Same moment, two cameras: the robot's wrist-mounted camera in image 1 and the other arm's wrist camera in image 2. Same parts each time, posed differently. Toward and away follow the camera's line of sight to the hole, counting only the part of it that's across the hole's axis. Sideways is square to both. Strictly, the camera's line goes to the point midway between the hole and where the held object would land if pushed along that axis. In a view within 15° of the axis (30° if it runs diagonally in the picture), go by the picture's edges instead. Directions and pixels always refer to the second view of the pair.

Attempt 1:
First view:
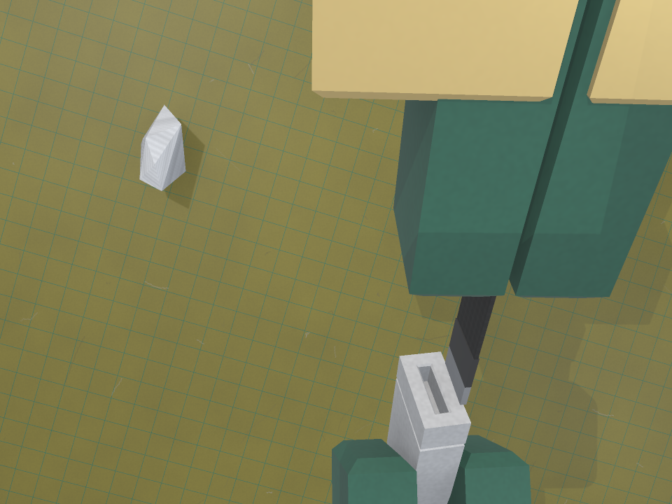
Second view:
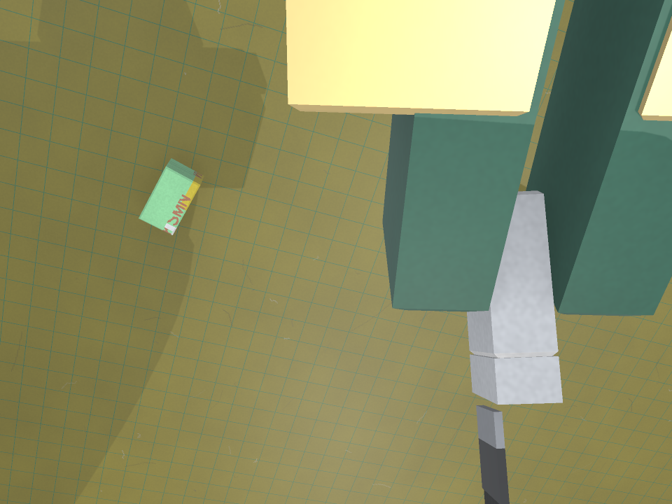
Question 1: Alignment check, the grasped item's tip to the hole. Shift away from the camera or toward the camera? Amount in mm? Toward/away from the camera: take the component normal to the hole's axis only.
away, 1.2 mm
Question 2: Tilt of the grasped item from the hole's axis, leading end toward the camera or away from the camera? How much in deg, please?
away, 1°
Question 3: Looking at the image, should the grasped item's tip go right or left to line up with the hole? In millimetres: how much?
right, 3.0 mm
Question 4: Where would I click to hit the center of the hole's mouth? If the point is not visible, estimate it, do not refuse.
(512, 397)

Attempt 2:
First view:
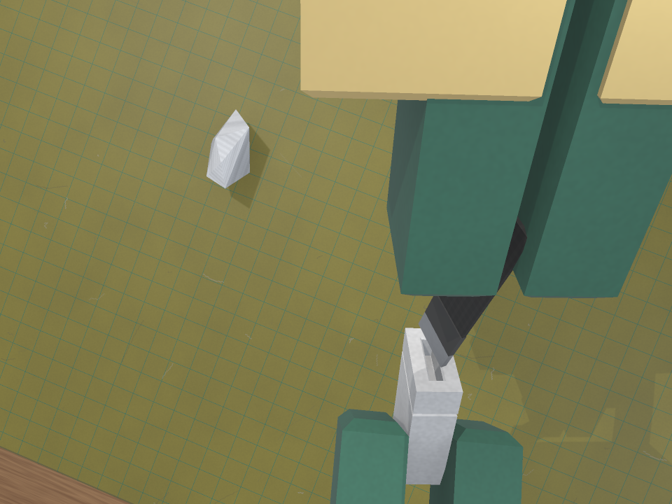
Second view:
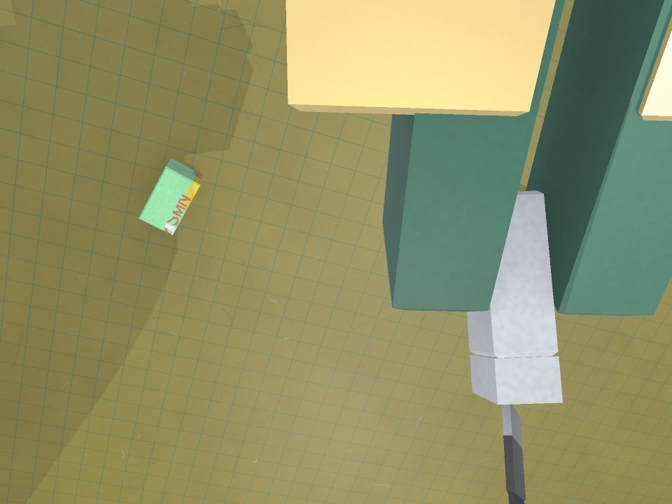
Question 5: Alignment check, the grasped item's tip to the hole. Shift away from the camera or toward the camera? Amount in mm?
toward, 1.4 mm
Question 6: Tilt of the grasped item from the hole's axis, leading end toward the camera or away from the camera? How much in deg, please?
away, 21°
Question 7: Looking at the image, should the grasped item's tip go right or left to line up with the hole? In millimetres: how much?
right, 0.3 mm
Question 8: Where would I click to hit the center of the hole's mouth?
(512, 397)

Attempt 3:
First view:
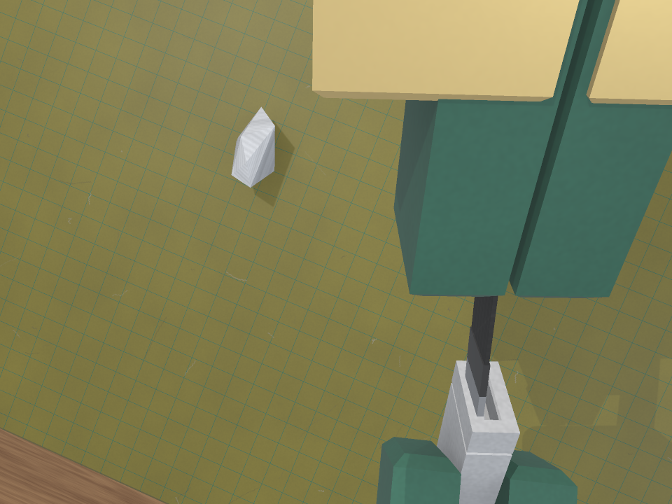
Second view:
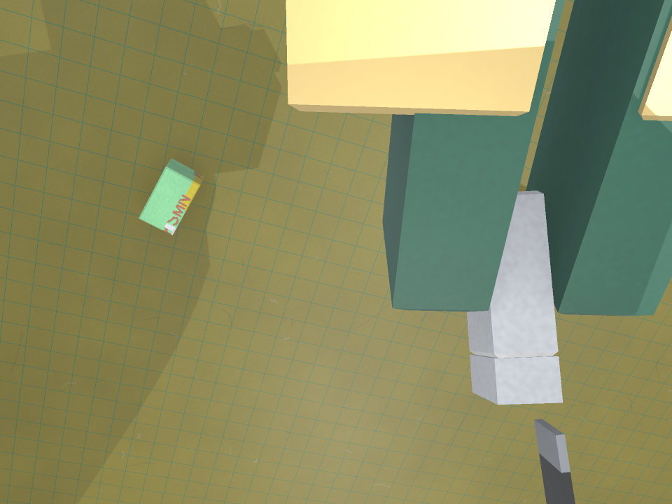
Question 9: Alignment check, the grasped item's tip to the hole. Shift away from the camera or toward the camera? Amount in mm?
away, 1.9 mm
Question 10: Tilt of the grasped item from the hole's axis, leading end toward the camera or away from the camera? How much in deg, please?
toward, 5°
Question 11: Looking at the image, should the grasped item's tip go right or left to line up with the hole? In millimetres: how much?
left, 3.7 mm
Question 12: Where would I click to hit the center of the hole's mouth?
(512, 397)

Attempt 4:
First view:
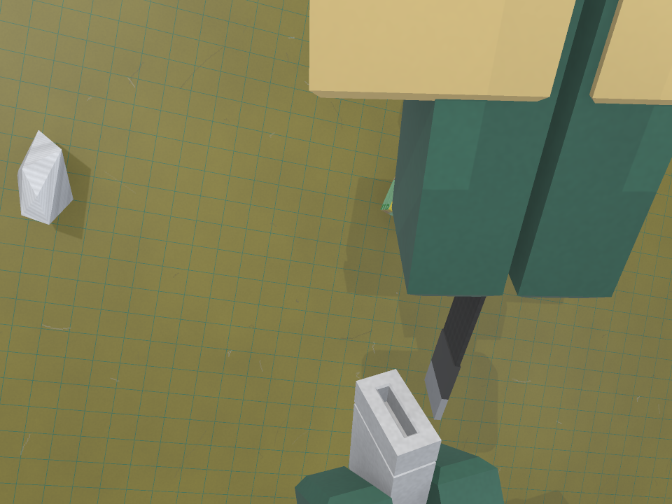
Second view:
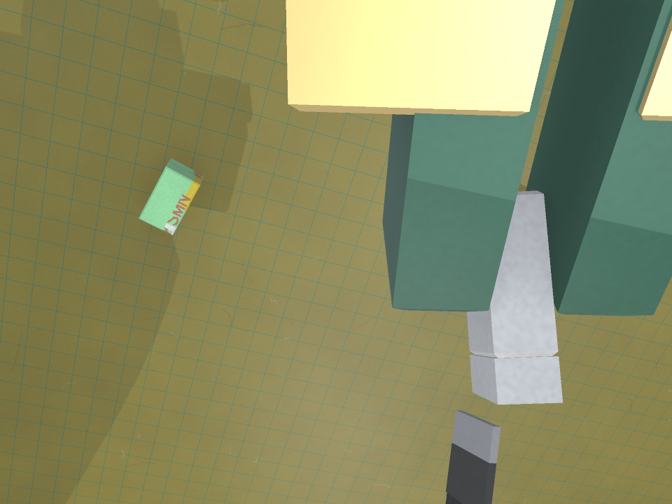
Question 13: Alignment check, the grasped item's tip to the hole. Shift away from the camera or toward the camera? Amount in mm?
away, 2.7 mm
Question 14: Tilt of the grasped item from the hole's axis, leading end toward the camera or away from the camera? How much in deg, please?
toward, 1°
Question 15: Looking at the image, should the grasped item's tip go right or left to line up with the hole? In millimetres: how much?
right, 4.3 mm
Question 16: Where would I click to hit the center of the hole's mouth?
(512, 397)

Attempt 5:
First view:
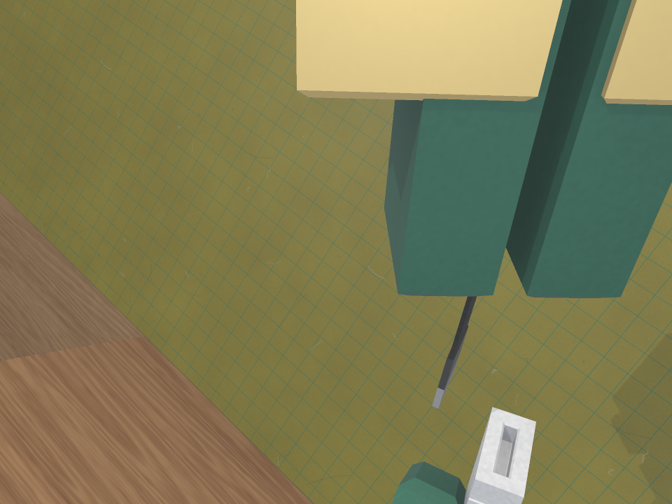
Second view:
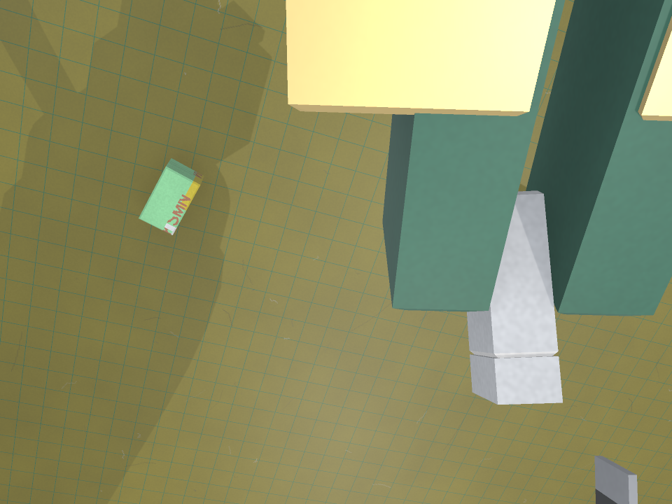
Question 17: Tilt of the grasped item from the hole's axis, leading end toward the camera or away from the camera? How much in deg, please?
toward, 2°
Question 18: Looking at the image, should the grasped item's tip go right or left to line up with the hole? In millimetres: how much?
left, 10.7 mm
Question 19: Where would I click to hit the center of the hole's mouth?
(512, 397)

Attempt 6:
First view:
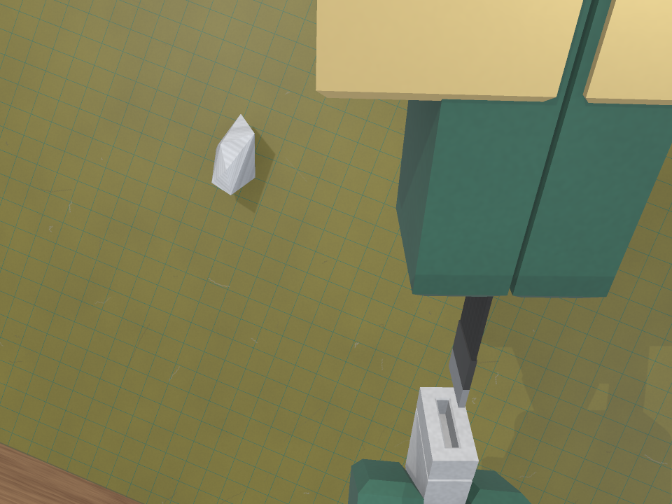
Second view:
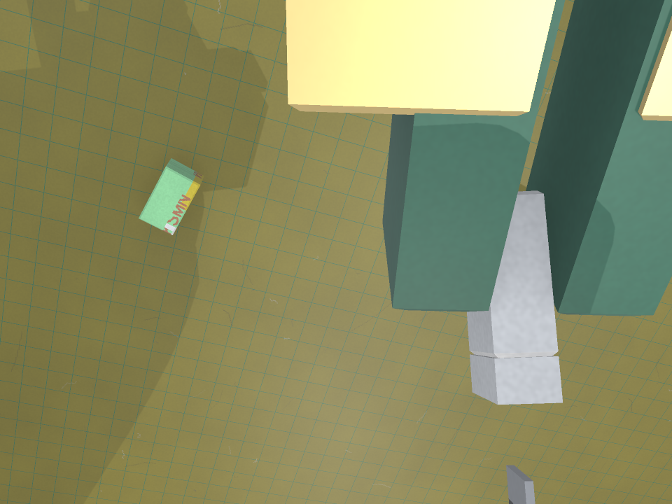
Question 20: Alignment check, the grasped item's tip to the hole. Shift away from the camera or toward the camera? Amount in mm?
0.0 mm
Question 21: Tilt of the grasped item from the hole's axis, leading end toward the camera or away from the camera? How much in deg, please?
0°
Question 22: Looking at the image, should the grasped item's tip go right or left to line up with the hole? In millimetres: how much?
0.0 mm
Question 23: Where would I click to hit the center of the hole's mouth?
(512, 397)
